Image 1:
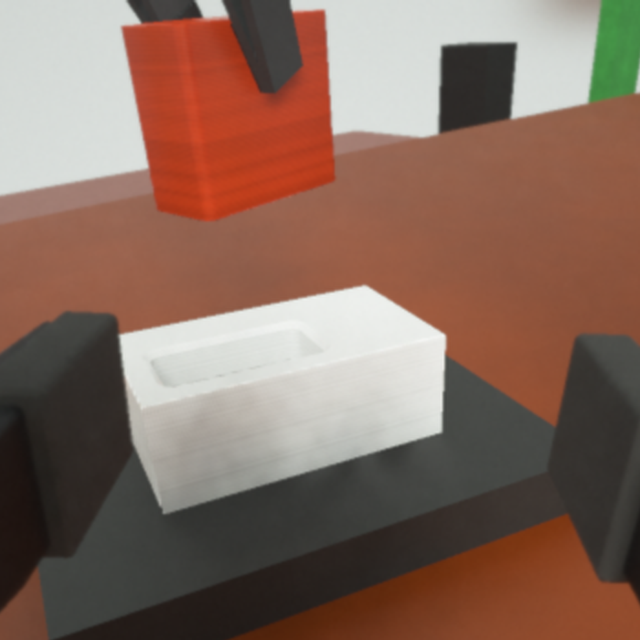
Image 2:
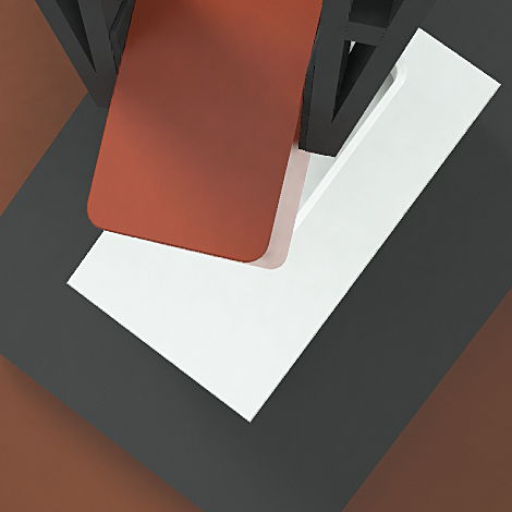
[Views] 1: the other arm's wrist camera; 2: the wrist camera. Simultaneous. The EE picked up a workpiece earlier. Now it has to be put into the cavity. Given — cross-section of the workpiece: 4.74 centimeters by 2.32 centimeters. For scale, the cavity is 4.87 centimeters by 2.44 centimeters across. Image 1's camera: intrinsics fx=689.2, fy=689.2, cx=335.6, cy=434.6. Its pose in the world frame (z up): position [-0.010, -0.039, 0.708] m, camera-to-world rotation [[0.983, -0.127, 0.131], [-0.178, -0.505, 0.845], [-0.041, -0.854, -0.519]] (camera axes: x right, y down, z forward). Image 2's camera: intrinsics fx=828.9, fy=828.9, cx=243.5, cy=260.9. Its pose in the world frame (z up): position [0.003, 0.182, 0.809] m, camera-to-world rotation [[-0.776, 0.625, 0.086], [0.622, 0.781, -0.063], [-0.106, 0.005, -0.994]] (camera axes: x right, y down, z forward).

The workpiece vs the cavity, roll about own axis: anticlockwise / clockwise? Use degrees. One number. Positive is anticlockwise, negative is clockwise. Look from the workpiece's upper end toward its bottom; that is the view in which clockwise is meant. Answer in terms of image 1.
+23

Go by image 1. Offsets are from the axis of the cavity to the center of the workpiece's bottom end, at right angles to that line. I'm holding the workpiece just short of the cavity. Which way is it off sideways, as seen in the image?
Right.

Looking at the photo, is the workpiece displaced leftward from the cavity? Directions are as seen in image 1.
No

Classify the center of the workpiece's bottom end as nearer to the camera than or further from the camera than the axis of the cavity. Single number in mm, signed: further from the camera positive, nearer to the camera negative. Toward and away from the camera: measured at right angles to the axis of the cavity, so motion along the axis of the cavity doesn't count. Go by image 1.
+2

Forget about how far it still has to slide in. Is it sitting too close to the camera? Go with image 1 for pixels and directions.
No

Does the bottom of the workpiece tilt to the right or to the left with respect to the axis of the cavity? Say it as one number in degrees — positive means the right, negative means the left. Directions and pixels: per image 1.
+1

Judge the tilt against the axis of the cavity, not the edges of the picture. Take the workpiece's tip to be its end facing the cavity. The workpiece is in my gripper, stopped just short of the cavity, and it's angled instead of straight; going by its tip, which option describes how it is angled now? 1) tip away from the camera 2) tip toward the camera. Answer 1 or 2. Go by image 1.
1

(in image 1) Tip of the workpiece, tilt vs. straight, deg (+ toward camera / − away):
-2°
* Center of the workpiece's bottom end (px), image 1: x=249, y=194
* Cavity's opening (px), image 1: x=236, y=350
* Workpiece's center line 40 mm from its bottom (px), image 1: x=228, y=22
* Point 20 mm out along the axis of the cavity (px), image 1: x=228, y=286
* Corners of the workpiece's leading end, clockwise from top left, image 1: x=152, y=210, x=281, y=171, x=339, y=180, x=209, y=223
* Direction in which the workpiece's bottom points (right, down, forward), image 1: [0.06, 0.84, 0.54]
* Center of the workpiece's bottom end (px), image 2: x=248, y=123
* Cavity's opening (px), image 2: x=294, y=124
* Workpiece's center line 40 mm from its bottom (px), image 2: x=216, y=59
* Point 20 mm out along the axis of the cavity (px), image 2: x=289, y=108
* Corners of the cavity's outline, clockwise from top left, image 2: x=314, y=3, x=404, y=66, x=274, y=244, x=187, y=181
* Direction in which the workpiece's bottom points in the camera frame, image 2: [0.11, 0.03, 0.99]
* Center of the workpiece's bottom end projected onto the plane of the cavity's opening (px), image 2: x=268, y=155
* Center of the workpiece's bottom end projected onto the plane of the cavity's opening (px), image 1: x=265, y=345
